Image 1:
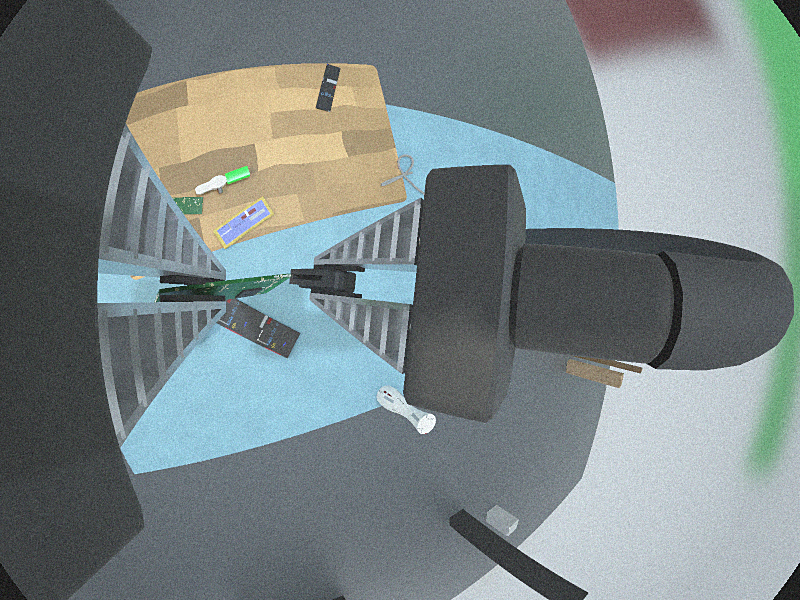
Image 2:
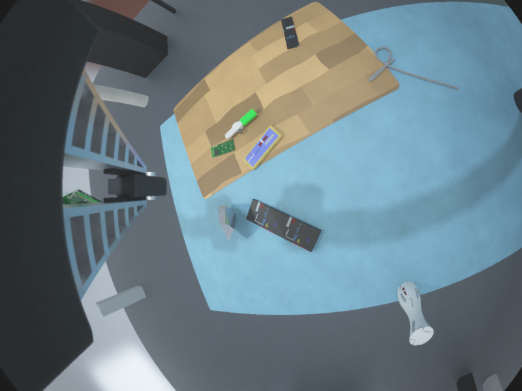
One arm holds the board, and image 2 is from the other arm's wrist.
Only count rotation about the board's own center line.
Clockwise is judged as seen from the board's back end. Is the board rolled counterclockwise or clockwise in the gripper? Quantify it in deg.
16.7 degrees counterclockwise
